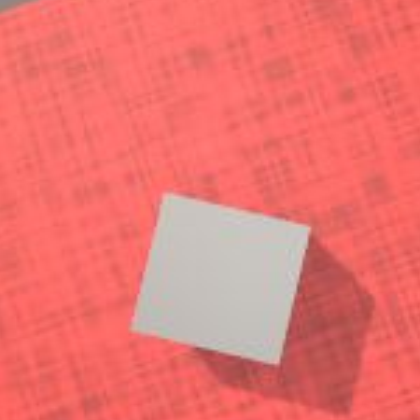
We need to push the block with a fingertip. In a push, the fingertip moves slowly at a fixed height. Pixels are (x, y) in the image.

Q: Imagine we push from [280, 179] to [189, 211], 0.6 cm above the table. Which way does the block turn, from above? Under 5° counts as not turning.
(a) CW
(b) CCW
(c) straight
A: b

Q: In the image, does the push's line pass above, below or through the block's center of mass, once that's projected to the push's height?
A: Above it

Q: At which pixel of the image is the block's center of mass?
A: [230, 275]
